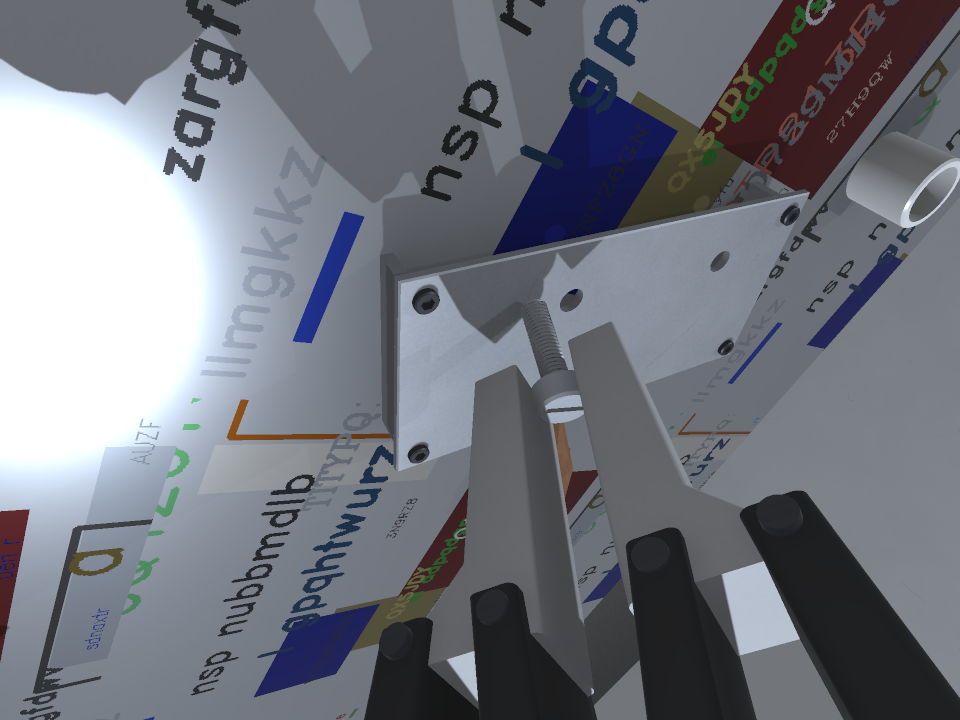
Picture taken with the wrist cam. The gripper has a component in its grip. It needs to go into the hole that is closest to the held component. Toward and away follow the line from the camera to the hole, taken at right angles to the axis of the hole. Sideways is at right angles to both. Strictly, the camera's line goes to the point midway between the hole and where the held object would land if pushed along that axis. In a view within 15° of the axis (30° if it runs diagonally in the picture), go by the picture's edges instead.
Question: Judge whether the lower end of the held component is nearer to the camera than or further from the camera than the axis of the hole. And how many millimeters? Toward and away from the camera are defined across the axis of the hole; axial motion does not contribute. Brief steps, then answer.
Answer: Leading end at x=533, y=307, hole at x=571, y=300
Gap along the axis ≈ 2.0 mm
Pushed straight in, it lands at x=528, y=302
Its miss has a component of 28.4 px nearer to the camera
Scale that way ≈ 2.71 px/mm
Offset = 28.4 / 2.71 = 10.5 mm
Answer: nearer, 10.5 mm
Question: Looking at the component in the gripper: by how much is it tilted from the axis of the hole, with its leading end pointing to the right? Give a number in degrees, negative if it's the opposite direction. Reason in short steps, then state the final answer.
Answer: Leading end at x=533, y=307
20 mm back along its center line: x=556, y=381
If it were straight, that would be at x=585, y=364
The difference has a component of 32.8 px to the left
At about 4.98 px/mm, that's 32.8 / 4.98 = 6.6 mm
Its rear end leans asin(6.6 / 20) = 19° that way, so its leading end points to the right
Answer: 19
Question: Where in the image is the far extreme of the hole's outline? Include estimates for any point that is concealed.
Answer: x=577, y=306
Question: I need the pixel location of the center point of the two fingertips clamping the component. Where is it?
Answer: x=560, y=383
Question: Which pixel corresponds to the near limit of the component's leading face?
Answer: x=527, y=300
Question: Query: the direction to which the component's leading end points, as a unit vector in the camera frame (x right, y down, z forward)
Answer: [-0.18, -0.79, 0.58]
